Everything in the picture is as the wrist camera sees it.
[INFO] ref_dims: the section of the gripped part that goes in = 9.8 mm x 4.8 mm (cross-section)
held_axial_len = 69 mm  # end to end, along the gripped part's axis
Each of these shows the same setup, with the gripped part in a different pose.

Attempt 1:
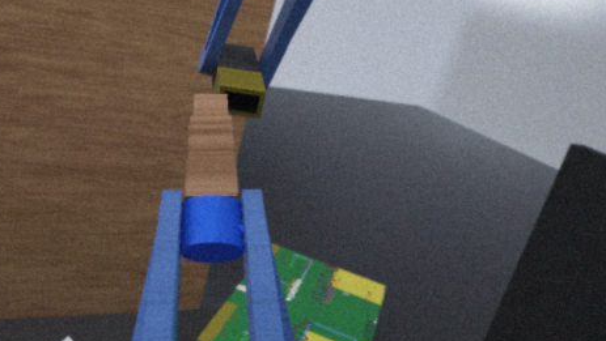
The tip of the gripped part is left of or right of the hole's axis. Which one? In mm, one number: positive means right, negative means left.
-8.9
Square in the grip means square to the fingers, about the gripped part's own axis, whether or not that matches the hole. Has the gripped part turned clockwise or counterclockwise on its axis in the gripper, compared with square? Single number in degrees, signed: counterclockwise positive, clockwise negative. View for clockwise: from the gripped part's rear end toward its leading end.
0.0
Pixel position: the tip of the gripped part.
[210, 100]
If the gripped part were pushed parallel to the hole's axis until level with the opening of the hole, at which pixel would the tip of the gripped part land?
[210, 98]
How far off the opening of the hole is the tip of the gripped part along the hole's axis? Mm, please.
2.0 mm

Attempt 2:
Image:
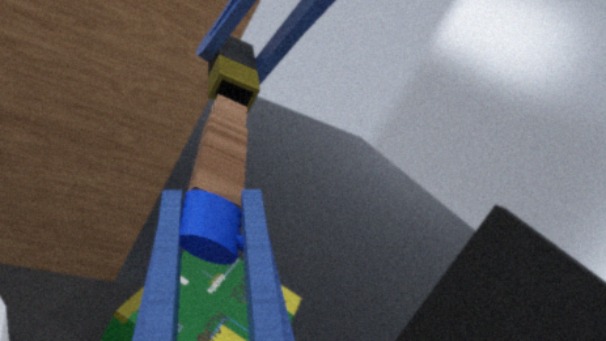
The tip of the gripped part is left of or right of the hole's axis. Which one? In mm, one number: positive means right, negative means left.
-1.7
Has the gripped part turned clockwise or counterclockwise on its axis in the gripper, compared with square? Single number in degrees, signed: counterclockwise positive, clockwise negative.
-24.8
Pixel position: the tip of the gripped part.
[229, 106]
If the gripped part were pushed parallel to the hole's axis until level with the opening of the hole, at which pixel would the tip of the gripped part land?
[228, 92]
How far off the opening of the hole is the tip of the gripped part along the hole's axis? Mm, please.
10.3 mm

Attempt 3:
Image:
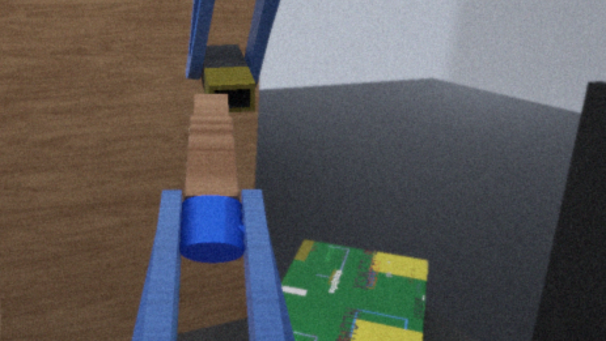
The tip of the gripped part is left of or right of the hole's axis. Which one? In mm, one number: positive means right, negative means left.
-6.4
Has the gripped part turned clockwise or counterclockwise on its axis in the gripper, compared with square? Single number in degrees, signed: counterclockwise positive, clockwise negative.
-1.6
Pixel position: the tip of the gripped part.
[210, 100]
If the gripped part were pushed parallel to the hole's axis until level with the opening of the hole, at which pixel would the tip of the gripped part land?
[210, 98]
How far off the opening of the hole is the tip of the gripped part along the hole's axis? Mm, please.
1.5 mm

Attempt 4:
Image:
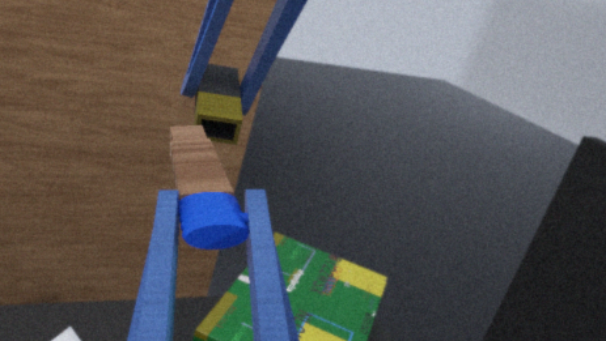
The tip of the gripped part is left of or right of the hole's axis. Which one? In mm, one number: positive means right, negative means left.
-9.8
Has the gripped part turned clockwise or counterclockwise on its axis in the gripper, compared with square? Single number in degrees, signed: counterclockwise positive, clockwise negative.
0.2
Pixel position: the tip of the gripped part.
[186, 132]
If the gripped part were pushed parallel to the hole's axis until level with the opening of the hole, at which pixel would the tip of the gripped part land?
[186, 126]
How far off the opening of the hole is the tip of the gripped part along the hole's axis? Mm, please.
3.9 mm

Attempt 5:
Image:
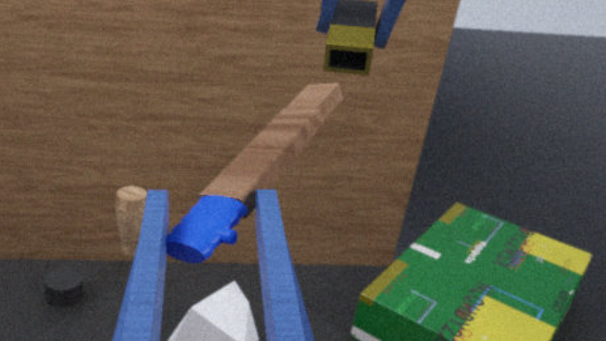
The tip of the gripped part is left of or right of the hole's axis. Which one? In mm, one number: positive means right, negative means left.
-4.6
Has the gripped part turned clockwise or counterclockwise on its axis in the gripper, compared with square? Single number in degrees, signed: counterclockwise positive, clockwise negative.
23.8
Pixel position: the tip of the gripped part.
[325, 90]
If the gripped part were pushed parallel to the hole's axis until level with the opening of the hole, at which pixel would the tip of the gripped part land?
[332, 57]
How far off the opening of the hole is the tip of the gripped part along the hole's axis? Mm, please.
21.2 mm
